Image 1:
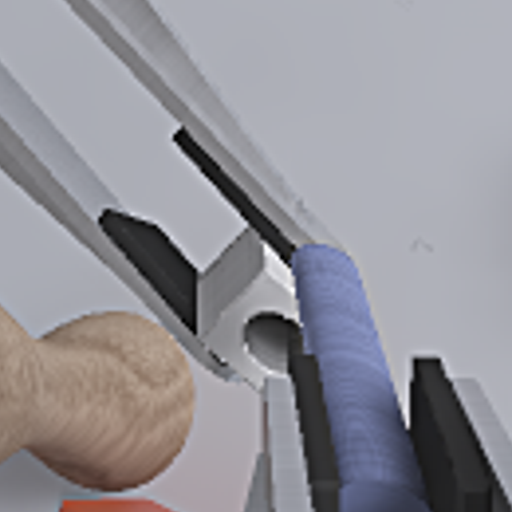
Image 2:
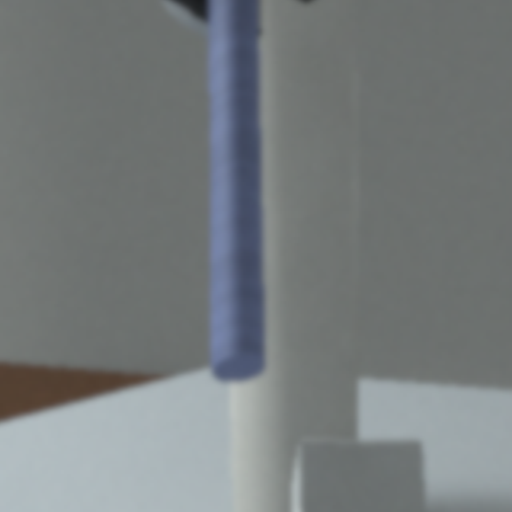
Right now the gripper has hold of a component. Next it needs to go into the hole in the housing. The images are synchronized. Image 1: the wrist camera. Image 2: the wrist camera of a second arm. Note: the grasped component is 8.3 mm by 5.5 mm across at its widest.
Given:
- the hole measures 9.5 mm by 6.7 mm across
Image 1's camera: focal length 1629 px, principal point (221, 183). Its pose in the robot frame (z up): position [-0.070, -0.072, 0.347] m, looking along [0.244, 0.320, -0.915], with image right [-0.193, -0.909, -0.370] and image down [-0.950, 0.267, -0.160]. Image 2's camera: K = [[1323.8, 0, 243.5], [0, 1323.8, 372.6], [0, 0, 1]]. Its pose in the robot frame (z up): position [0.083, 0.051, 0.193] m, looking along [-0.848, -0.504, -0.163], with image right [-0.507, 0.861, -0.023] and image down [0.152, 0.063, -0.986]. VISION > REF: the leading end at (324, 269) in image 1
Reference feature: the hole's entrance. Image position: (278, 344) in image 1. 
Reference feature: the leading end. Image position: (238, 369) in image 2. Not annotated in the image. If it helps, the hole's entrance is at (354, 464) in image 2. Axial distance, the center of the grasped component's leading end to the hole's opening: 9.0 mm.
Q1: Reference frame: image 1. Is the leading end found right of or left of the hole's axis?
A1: Right

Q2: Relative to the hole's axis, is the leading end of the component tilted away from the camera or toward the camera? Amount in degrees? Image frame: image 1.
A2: Away, 2°

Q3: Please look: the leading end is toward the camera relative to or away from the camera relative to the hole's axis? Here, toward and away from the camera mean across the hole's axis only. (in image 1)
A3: Toward

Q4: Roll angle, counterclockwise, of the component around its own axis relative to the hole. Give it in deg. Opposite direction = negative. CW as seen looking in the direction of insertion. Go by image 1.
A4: 17

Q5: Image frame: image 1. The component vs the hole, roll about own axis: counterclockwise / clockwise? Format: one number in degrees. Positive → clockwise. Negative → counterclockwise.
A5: -17

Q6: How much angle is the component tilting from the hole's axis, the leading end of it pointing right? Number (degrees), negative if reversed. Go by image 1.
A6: 0

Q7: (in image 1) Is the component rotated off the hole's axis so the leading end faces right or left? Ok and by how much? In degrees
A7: 0°

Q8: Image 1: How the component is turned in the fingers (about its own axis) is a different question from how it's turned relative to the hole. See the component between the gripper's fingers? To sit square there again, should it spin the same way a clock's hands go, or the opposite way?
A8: It should spin the opposite way to a clock's hands, by 24°.

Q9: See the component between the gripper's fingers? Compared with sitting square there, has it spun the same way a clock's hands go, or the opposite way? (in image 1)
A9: It has spun the same way as a clock's hands, by 24°.
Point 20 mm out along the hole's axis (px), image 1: (287, 408)
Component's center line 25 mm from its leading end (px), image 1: (341, 338)
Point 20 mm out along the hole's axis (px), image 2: (348, 297)
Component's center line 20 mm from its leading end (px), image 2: (236, 203)
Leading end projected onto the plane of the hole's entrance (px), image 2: (238, 448)
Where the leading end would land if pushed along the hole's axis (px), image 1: (318, 246)
